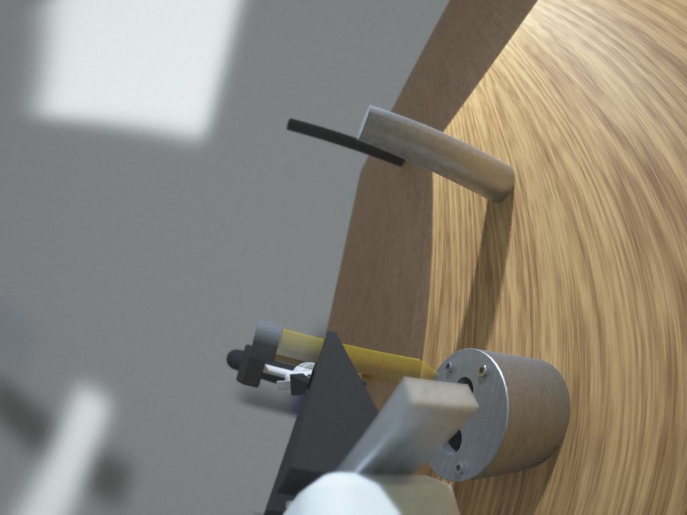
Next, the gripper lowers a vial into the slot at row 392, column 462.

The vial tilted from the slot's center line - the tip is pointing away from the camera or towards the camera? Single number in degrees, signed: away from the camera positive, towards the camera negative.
0

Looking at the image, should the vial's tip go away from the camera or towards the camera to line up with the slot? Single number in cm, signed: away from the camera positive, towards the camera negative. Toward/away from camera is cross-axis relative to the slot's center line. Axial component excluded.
-1.5

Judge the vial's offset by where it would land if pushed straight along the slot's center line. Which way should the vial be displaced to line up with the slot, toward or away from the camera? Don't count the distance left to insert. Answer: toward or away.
toward

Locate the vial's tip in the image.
(437, 376)

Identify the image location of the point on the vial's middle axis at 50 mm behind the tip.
(355, 362)

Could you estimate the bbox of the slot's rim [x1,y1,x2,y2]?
[453, 376, 473, 408]

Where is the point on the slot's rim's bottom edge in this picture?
(460, 407)

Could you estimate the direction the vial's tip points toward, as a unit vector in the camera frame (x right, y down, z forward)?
[0.95, 0.28, 0.15]

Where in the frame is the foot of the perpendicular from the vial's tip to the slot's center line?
(450, 391)

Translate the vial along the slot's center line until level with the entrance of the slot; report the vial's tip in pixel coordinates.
(449, 377)

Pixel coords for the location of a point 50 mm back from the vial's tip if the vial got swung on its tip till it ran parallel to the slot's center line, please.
(355, 362)
